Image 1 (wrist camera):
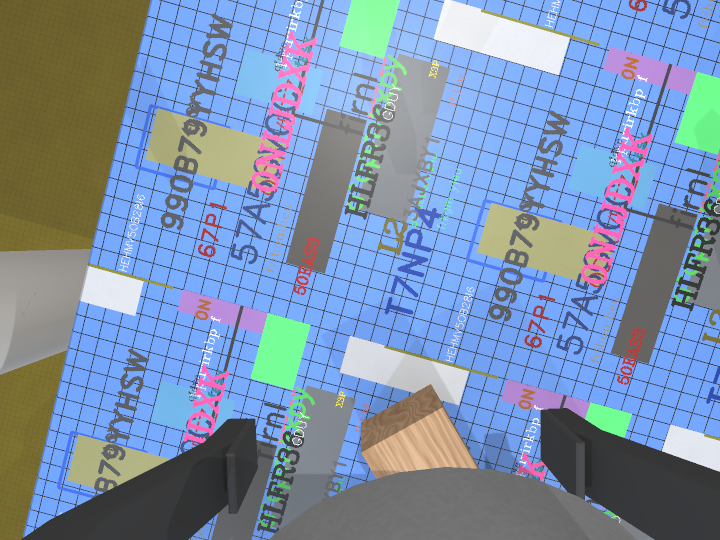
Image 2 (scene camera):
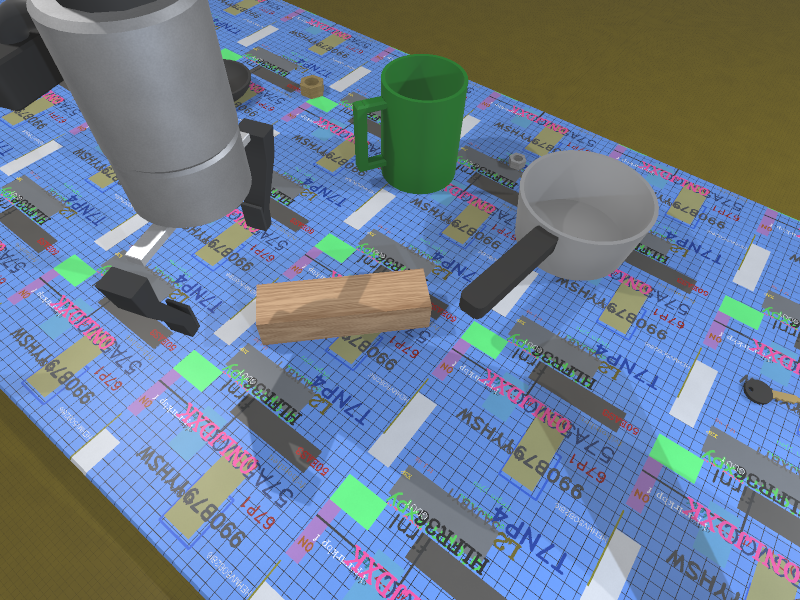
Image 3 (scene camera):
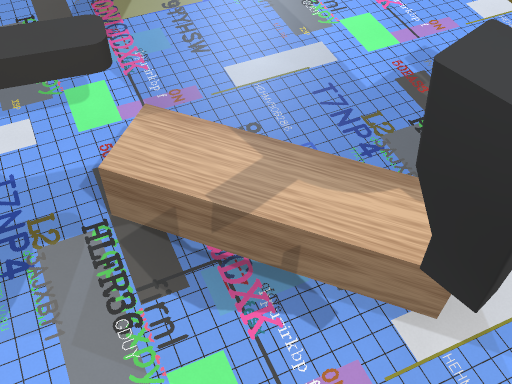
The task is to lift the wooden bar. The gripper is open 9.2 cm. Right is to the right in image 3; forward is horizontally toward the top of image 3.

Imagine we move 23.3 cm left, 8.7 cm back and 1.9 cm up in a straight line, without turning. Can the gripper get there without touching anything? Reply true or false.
false
